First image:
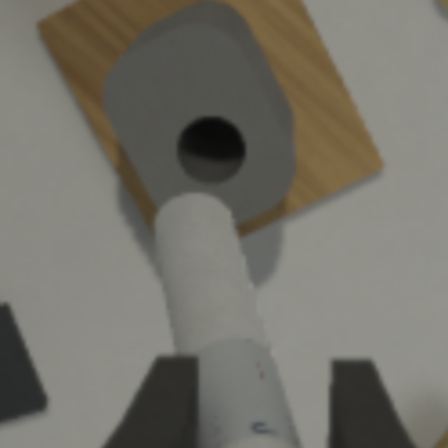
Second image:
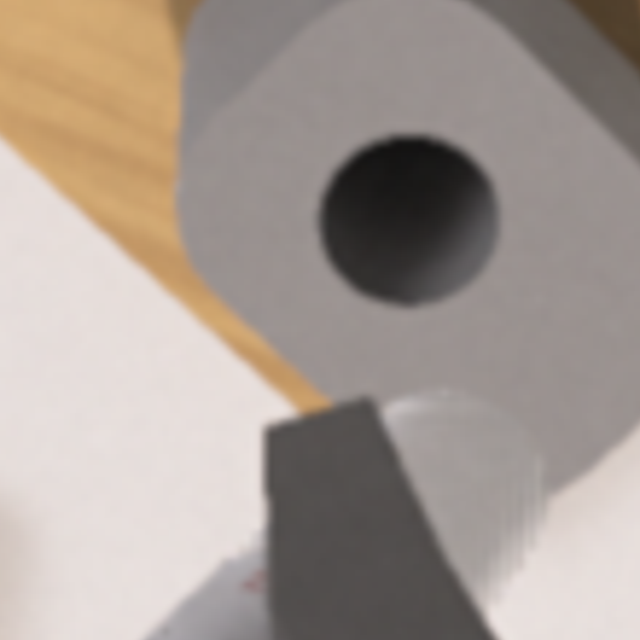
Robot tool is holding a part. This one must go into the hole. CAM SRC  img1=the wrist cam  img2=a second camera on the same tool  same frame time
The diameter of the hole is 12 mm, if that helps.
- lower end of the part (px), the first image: (191, 225)
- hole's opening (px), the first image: (211, 150)
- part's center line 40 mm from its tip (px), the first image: (236, 406)
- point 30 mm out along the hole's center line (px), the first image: (199, 197)
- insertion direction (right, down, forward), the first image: [-0.07, -0.36, 0.93]
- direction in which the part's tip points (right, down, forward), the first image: [-0.24, -0.57, 0.79]
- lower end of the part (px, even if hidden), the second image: (448, 490)
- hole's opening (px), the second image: (409, 221)
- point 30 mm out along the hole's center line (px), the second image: (434, 391)
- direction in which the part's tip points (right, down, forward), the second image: [0.18, -0.19, 0.96]
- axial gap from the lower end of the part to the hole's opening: 44.1 mm
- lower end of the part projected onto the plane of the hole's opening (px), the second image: (409, 221)
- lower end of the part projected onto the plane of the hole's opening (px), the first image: (211, 149)
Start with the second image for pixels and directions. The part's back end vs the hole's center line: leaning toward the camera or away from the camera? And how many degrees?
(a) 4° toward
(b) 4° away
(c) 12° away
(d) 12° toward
d
